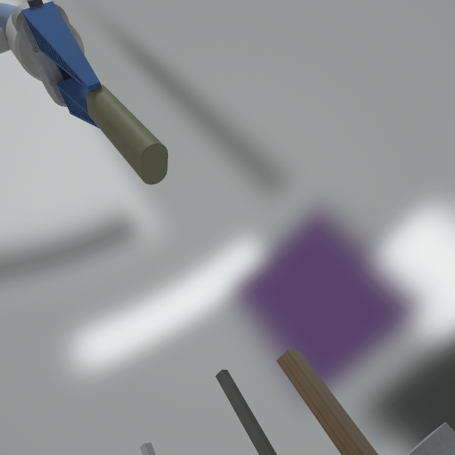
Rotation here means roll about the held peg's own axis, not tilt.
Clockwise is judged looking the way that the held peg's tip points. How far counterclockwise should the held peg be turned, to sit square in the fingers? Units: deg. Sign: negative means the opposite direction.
-16
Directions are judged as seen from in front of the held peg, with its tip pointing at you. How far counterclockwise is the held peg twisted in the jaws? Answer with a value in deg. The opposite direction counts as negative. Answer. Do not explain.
-16
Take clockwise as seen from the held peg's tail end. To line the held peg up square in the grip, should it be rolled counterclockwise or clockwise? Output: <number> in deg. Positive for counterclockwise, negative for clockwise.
-16
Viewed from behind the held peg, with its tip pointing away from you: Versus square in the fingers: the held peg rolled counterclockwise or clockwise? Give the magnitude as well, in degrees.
counterclockwise, 16°
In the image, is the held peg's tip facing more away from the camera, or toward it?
toward
